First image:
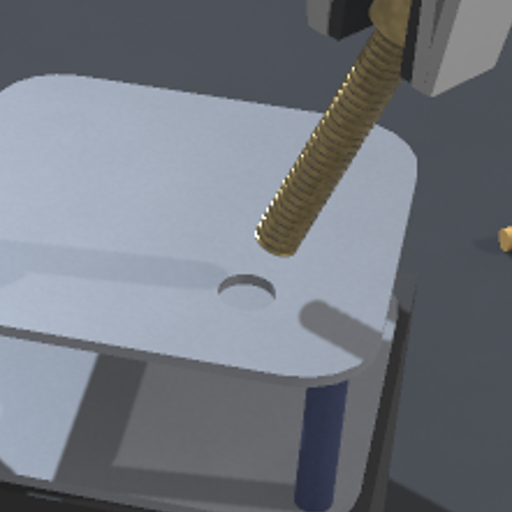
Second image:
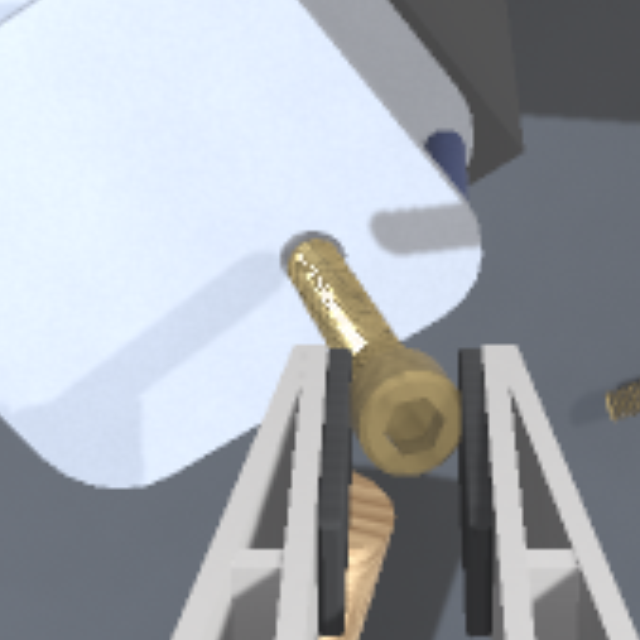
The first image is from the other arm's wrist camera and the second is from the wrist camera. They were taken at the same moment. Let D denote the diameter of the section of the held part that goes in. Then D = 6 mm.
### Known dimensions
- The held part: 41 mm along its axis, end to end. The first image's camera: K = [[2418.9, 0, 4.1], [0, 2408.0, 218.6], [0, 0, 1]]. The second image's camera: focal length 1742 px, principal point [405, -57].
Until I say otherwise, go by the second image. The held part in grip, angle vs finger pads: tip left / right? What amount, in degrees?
left, 14.8 deg

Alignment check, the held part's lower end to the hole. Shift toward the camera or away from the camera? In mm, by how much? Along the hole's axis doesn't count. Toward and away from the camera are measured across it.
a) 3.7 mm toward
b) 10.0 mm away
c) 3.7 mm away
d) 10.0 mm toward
c

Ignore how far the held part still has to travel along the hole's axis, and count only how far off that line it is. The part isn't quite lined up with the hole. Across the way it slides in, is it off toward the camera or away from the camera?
toward

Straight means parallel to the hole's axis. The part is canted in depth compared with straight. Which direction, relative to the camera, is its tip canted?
Away from the camera

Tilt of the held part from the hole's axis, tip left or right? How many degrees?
left, 13.4 deg

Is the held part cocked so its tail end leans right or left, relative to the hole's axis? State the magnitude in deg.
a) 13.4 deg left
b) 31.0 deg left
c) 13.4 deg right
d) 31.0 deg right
c
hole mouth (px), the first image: [247, 292]
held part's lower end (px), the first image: [274, 242]
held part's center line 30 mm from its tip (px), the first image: [384, 60]
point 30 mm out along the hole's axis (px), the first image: [265, 96]
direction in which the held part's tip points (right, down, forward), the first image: [-0.36, 0.72, 0.60]
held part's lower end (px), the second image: [313, 264]
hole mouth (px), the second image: [313, 259]
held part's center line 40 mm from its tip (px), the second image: [412, 422]
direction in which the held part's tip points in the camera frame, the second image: [-0.26, -0.15, 0.95]
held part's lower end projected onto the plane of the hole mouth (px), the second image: [316, 230]
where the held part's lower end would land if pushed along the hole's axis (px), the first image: [270, 282]

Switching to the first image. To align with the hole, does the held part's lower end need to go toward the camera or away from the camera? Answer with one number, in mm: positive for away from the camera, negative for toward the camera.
-2.4

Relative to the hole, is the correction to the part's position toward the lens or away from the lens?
Toward the lens
